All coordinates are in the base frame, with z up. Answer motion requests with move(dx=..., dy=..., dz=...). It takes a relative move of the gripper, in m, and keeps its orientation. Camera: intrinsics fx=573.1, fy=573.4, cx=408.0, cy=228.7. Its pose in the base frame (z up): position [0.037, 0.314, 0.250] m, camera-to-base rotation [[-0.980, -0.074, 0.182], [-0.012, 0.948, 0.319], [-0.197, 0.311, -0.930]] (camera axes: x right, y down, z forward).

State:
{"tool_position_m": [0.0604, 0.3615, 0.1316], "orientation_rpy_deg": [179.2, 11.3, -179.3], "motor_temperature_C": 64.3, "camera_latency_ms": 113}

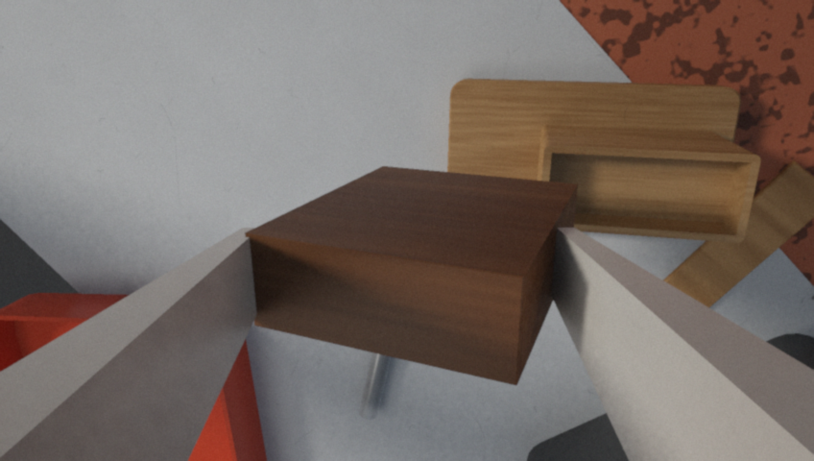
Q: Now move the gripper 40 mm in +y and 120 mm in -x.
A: move(dx=-0.1200, dy=0.0400, dz=0.0000)

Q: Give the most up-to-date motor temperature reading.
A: 64.3 C
